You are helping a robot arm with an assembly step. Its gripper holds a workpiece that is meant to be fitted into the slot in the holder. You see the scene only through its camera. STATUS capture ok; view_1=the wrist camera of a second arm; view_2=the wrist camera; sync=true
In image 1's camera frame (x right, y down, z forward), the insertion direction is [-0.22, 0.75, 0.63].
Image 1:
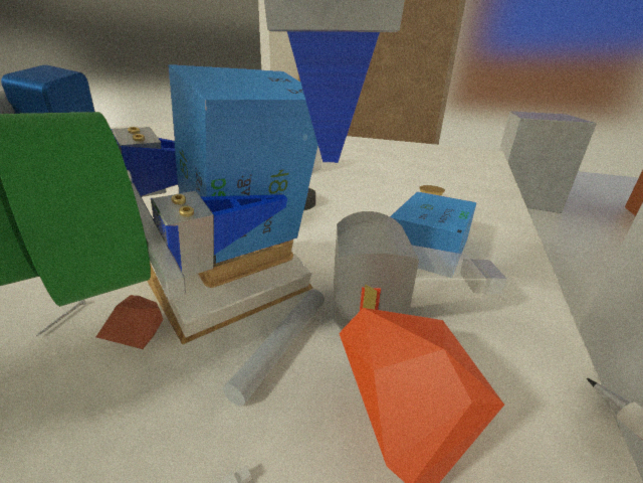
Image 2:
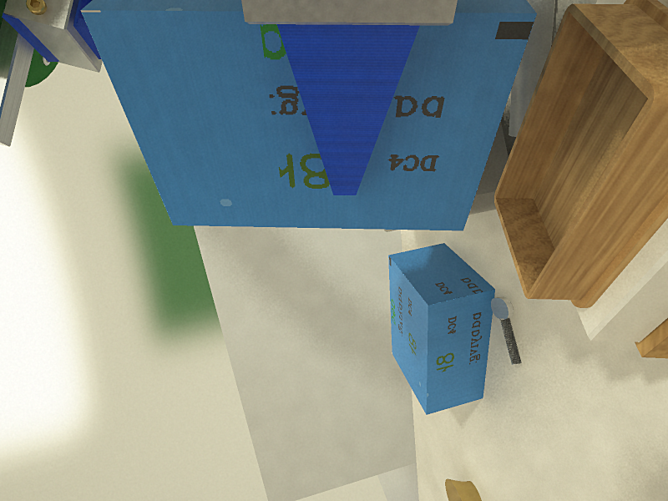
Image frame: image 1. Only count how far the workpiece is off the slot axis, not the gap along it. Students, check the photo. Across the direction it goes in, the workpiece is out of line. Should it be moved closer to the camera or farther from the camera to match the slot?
Farther
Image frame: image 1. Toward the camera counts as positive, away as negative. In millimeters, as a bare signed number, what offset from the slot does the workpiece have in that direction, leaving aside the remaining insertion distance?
16.7
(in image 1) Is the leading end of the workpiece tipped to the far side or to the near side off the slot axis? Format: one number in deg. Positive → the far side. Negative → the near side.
-0.2
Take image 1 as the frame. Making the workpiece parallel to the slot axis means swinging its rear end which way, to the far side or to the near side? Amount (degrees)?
Near side, 0.2 deg
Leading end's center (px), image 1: (241, 230)
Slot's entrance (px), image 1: (240, 233)
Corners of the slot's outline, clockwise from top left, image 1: (186, 226), (263, 208), (291, 240), (210, 265)
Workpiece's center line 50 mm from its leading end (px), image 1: (246, 151)
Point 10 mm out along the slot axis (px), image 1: (241, 221)
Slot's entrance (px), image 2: (546, 164)
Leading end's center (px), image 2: (475, 103)
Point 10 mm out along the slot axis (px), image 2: (505, 163)
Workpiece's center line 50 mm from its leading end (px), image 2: (282, 100)
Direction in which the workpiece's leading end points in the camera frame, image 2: [1.00, 0.02, -0.02]
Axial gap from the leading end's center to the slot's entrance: 16.6 mm
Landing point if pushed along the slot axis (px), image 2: (541, 104)
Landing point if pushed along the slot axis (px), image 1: (239, 251)
